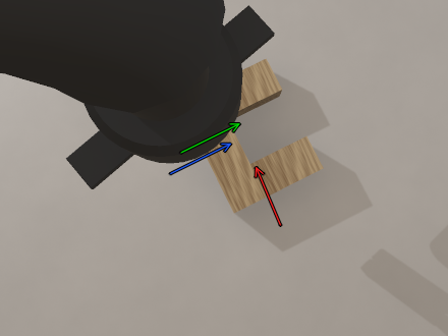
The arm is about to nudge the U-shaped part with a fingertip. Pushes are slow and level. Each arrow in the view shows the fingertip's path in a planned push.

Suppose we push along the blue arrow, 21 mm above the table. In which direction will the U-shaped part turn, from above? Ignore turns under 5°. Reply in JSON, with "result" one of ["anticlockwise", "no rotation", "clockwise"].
{"result": "no rotation"}
